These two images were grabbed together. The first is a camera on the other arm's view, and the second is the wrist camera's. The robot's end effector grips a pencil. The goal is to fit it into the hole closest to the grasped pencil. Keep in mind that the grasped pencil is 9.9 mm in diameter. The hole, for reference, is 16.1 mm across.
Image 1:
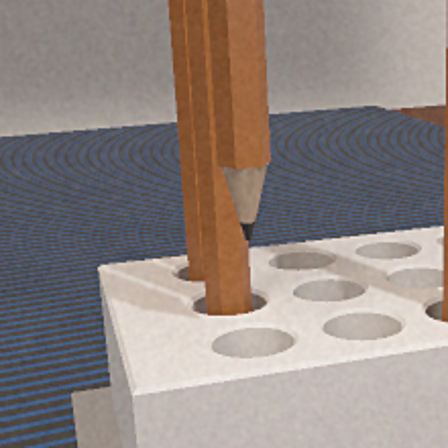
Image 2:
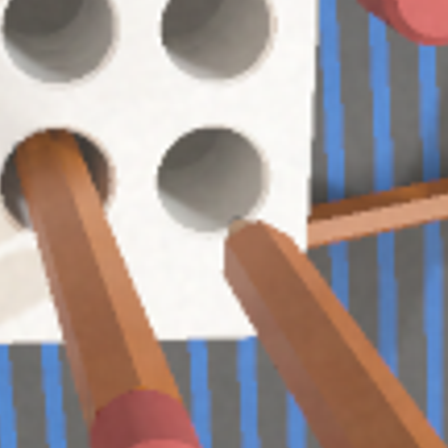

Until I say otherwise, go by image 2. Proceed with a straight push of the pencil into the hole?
Yes. It's lined up and straight, so push it straight in.
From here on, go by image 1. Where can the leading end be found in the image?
(248, 239)
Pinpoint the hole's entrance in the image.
(253, 339)
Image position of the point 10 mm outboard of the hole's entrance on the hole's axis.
(250, 290)
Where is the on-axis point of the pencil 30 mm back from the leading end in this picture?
(239, 78)
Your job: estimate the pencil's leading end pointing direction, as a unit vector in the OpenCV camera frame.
[0.01, 0.95, 0.32]
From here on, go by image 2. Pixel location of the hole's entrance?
(211, 181)
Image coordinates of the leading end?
(234, 221)
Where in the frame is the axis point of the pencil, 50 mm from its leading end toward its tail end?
(326, 361)
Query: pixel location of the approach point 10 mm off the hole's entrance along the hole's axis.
(224, 201)
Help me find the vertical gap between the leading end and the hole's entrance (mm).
20 mm
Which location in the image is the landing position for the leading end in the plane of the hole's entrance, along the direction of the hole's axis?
(207, 179)
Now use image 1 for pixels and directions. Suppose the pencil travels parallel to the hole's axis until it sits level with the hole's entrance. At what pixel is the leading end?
(253, 337)
